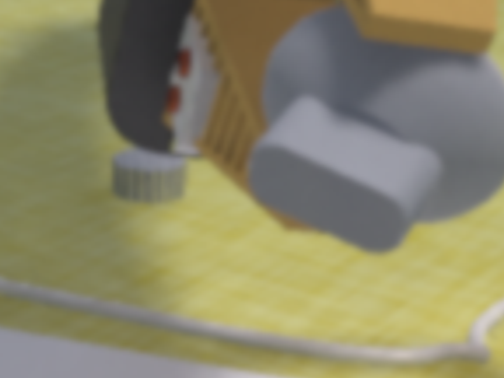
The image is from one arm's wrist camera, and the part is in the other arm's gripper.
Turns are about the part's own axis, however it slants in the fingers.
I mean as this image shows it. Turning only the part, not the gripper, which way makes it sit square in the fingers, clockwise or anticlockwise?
Clockwise
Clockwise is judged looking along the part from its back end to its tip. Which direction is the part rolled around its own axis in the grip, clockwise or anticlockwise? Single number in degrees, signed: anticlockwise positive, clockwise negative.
-4
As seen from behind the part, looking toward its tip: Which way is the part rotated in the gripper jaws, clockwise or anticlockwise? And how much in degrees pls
4 degrees clockwise
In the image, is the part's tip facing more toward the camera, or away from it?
Toward
